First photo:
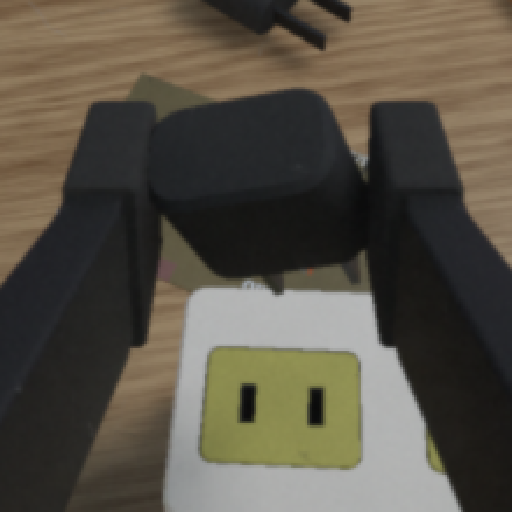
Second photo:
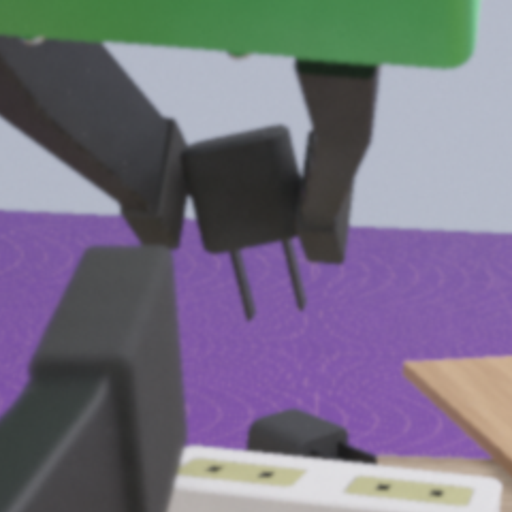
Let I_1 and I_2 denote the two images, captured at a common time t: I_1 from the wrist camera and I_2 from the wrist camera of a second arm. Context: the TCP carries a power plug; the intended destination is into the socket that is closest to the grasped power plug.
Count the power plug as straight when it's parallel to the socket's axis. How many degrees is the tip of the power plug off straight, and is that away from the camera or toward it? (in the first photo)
13.4°, away from the camera
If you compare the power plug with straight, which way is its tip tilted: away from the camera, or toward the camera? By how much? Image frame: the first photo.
Away from the camera, 13.4 degrees
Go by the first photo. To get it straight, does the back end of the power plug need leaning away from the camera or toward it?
Away from the camera
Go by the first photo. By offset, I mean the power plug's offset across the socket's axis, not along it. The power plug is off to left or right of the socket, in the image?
Right
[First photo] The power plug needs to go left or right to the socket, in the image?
Left
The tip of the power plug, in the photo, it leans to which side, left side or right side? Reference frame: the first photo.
right
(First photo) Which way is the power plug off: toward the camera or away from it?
Away from the camera, 3 mm.
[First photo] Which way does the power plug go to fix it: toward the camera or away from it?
Toward the camera, 3 mm.
